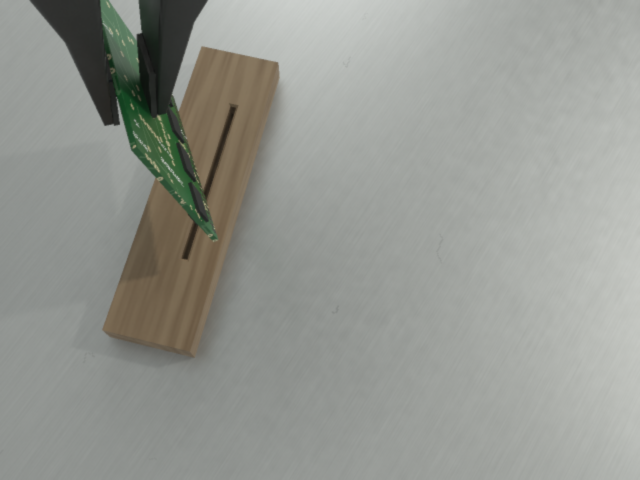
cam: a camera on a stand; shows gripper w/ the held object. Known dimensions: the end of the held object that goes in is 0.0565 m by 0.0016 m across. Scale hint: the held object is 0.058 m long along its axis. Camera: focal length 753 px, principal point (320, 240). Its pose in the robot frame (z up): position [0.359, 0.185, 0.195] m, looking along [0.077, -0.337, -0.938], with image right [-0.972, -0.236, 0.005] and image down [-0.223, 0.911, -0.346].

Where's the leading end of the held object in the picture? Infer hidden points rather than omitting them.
(192, 164)
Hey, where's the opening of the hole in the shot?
(209, 179)
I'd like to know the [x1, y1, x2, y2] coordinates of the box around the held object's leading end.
[168, 95, 217, 239]
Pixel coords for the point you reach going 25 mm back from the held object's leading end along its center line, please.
(161, 123)
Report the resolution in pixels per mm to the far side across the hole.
2.7
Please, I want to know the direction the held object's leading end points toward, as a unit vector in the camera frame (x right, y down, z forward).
[0.19, 0.36, 0.91]
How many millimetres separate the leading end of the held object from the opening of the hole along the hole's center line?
14 mm
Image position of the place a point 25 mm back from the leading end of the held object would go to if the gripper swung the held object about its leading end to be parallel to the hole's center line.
(178, 125)
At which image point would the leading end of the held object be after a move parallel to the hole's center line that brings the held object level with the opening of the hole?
(198, 182)
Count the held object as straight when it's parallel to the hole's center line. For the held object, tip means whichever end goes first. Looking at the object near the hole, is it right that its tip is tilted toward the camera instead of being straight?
Yes
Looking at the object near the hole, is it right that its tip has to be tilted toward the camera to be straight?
No
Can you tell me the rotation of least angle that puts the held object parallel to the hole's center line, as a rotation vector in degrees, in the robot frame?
[1, -12, 0]
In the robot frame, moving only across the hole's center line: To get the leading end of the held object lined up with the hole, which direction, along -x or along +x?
-x
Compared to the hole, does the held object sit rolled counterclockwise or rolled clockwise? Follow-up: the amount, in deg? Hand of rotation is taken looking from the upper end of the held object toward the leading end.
33° counterclockwise
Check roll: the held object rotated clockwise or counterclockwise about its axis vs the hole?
counterclockwise
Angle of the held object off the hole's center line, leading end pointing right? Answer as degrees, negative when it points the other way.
10
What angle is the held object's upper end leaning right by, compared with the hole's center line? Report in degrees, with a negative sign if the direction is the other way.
-10
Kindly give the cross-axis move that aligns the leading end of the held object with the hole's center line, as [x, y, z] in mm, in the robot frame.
[-3.1, -2.0, 0.0]
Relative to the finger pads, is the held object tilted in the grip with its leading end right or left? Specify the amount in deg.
20° right
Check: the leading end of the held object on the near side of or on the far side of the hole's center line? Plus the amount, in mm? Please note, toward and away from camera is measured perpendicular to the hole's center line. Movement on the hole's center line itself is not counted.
0 mm
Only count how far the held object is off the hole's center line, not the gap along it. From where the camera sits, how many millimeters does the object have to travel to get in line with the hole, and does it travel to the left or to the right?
4 mm, to the right
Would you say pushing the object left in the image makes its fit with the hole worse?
Yes
